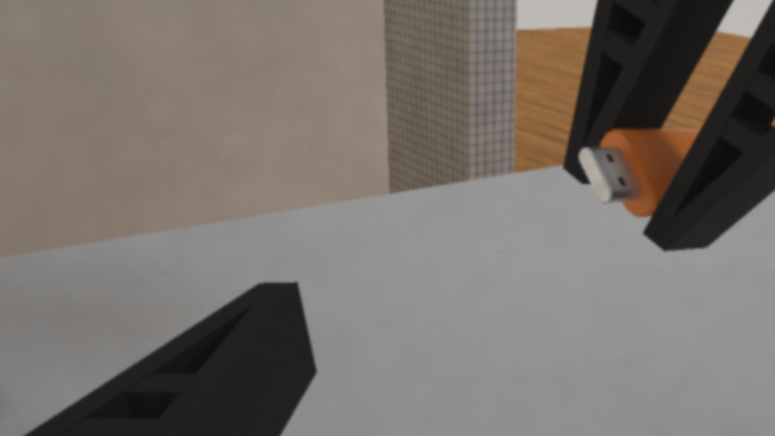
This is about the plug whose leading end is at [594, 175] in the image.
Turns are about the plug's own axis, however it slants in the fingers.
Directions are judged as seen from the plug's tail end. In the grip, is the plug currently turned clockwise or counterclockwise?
counterclockwise

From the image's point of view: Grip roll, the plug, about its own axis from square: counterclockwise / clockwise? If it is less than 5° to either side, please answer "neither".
clockwise

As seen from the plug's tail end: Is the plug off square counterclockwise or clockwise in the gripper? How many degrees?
counterclockwise, 26°
